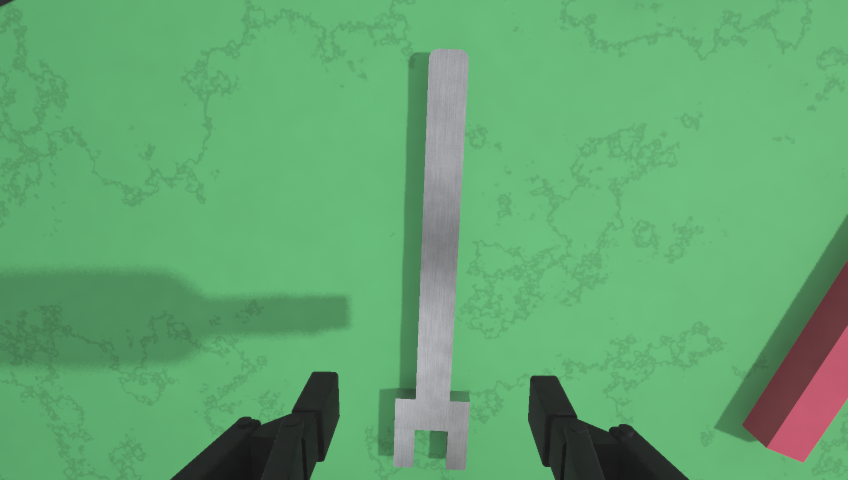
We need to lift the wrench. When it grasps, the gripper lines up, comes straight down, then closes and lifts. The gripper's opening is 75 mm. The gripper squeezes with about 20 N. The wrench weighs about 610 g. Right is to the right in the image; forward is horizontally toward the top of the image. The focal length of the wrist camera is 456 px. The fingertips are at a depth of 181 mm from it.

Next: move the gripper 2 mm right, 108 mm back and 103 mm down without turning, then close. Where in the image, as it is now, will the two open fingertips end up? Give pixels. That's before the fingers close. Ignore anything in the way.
(380, 457) and (493, 460)

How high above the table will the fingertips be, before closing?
4 mm

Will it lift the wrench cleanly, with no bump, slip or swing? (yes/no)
no
